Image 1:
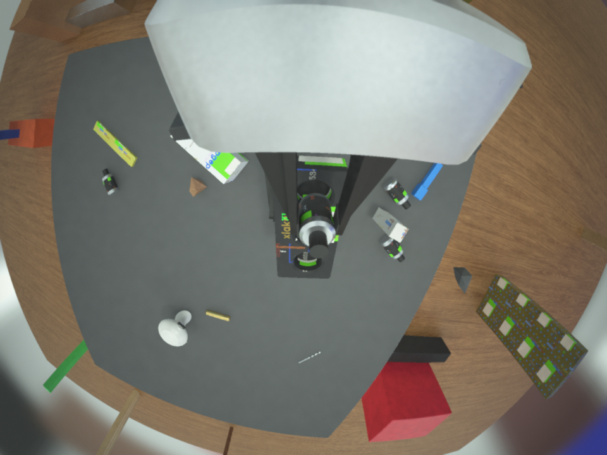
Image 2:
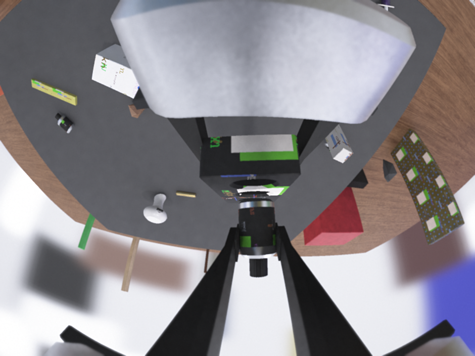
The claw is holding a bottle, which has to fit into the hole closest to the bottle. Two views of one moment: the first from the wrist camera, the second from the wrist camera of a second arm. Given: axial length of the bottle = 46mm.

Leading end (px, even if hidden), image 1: (314, 204)
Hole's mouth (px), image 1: (313, 197)
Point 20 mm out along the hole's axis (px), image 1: (314, 213)
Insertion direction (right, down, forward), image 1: [0.01, -0.66, 0.75]
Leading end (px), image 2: (255, 200)
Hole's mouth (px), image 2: (254, 184)
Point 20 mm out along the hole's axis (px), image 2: (255, 217)
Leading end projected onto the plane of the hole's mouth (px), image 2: (255, 184)
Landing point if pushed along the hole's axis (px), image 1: (314, 197)

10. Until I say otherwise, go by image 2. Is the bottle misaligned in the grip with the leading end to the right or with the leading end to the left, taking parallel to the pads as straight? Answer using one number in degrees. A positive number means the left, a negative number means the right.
1

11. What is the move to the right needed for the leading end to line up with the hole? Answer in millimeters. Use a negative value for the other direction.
-0.4
